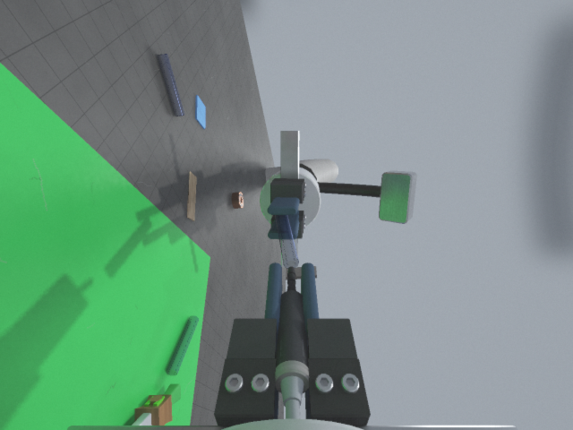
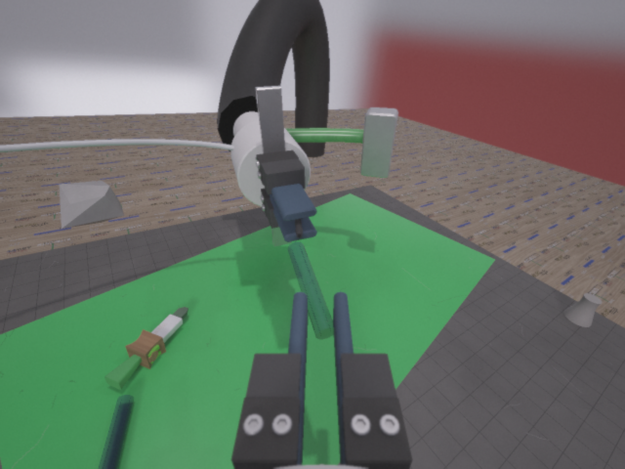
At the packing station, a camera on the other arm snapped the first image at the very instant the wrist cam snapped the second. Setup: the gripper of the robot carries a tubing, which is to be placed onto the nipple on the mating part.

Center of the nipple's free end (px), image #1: (291, 269)
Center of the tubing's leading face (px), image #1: (291, 263)
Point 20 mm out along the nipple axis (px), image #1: (291, 251)
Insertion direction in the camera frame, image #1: [0.00, 0.34, -0.94]
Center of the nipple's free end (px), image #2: (299, 235)
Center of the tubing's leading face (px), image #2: (295, 247)
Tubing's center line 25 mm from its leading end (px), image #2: (308, 282)
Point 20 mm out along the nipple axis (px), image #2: (301, 258)
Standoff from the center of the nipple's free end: 10.5 mm
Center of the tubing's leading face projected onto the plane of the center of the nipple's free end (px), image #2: (294, 236)
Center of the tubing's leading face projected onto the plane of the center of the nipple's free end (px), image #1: (291, 273)
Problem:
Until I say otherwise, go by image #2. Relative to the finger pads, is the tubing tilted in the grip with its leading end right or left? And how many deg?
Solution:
18° left
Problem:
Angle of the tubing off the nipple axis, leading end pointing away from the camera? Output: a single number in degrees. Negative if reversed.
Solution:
-8
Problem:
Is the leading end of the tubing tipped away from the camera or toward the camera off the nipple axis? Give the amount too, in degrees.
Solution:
8° toward
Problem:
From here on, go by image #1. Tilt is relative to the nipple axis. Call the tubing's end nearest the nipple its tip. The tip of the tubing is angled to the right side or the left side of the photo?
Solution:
It is angled to the right side.
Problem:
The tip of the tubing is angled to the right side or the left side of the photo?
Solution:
It is angled to the right side.
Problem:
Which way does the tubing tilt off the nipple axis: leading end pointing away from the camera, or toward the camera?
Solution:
Away
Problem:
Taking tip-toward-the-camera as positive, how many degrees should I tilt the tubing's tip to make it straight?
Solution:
12 degrees
